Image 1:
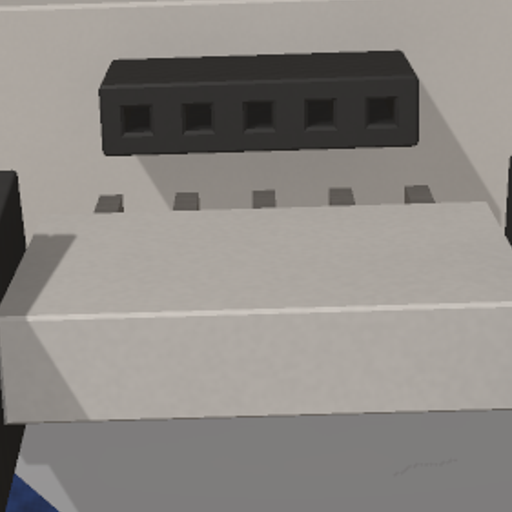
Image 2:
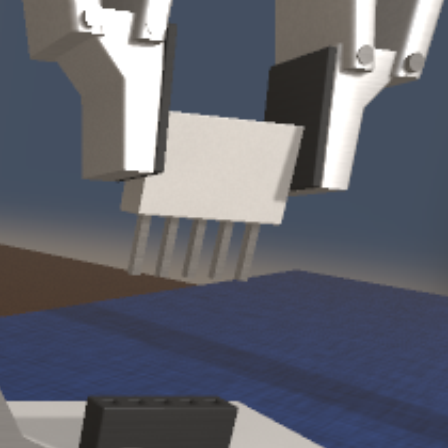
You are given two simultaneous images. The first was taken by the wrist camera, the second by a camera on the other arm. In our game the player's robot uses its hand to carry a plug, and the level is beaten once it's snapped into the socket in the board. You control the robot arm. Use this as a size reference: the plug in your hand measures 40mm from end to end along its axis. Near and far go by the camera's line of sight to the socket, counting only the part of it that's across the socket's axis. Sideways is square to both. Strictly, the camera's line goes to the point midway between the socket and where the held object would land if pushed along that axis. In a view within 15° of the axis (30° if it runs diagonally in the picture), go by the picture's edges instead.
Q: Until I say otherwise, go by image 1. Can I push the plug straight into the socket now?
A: Yes. It's lined up and straight, so guide it straight in.
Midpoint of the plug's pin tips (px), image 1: (263, 201)
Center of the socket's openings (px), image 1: (259, 116)
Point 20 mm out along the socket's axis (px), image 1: (261, 160)
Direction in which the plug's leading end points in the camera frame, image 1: [0.00, -0.27, 0.96]
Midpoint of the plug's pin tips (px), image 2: (188, 277)
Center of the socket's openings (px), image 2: (163, 401)
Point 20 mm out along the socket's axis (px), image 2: (177, 331)
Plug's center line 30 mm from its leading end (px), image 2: (212, 159)
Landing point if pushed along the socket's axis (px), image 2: (162, 401)
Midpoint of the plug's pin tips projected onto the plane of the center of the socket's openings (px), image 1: (259, 118)
